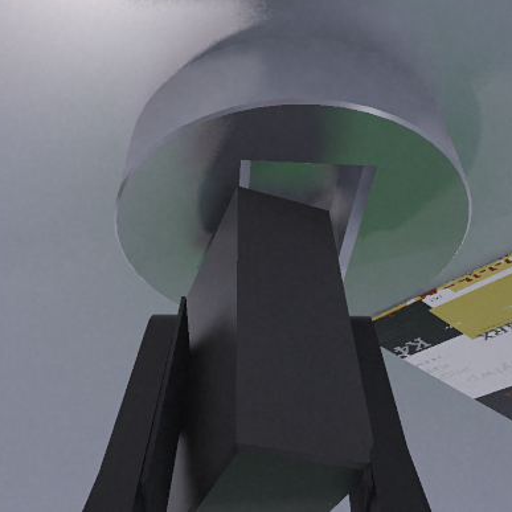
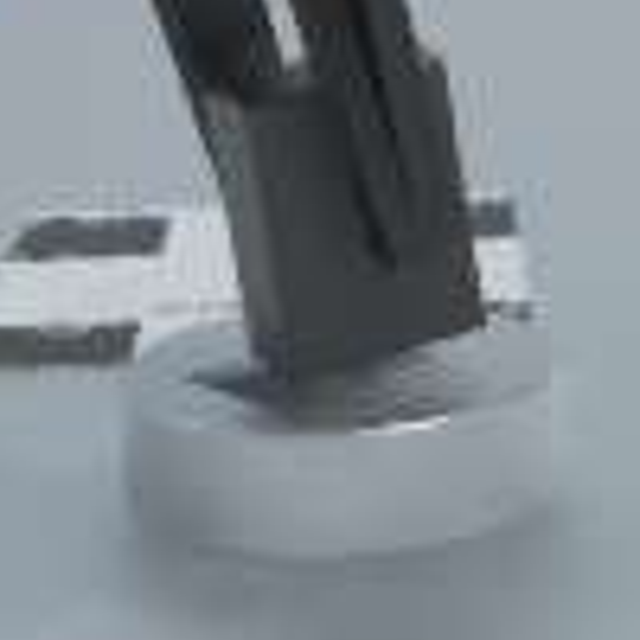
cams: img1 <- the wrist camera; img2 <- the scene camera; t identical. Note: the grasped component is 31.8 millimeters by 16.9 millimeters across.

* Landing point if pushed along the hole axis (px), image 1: [252, 238]

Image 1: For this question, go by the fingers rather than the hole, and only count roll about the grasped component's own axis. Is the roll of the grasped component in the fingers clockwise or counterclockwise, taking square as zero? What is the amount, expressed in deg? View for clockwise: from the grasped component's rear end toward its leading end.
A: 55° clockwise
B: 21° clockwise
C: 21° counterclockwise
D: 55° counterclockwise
B
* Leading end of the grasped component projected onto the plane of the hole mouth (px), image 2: [370, 371]
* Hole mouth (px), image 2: [324, 363]
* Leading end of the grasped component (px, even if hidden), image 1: [251, 257]
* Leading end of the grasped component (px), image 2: [369, 343]
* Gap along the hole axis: 4.5 mm
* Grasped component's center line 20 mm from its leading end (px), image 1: [254, 351]
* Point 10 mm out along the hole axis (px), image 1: [300, 278]

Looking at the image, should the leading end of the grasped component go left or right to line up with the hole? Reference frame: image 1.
Right

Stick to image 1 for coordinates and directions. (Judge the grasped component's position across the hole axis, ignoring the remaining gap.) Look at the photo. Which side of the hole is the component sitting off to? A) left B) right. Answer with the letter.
A

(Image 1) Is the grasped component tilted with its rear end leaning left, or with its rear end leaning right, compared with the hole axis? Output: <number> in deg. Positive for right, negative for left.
2
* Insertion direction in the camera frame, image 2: [0.05, 0.98, 0.22]
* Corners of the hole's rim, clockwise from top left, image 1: [250, 167], [365, 172], [333, 285], [242, 283]
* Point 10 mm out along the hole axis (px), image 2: [321, 300]
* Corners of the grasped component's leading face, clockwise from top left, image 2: [256, 358], [438, 301], [483, 328], [295, 387]

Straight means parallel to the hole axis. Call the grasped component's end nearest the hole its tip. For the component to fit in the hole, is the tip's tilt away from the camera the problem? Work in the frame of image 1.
Yes

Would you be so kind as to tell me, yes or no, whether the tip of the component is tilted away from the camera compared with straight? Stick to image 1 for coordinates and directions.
Yes
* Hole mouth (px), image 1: [297, 233]

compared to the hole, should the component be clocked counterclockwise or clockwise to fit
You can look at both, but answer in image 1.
counterclockwise

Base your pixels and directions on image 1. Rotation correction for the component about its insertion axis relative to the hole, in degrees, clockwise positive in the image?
-17
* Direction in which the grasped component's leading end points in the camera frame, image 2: [0.15, 0.95, 0.28]
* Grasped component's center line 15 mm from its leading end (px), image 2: [353, 249]

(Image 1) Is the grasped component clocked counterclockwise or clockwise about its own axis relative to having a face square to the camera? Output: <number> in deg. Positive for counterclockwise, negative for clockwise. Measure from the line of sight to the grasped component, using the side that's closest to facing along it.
-21

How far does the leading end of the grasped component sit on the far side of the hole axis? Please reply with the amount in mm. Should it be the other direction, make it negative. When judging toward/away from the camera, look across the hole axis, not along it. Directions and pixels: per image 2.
-5.4
